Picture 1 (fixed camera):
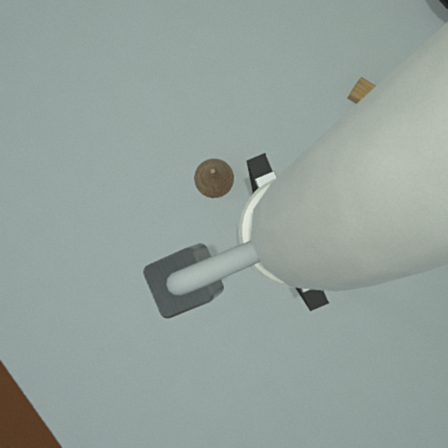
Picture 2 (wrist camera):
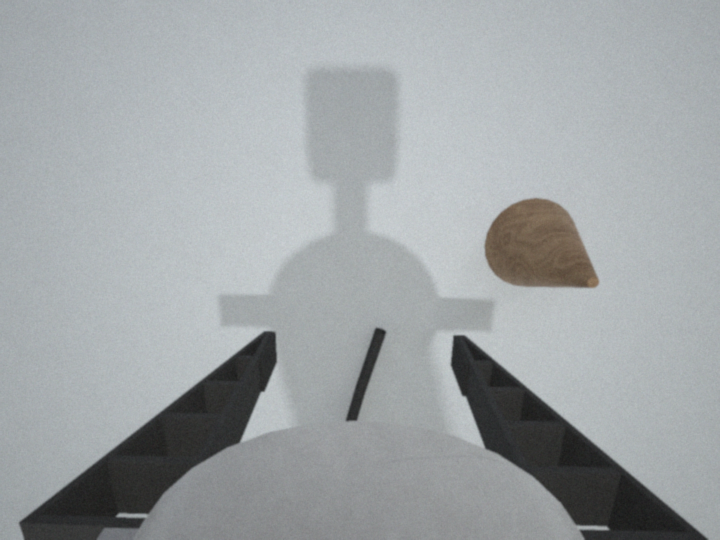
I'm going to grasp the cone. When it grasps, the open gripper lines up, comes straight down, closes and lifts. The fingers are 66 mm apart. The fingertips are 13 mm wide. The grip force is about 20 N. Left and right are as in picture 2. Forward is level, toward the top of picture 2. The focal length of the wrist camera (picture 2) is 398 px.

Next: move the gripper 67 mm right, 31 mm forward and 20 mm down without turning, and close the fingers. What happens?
It's held firmly, and lifts cleanly.
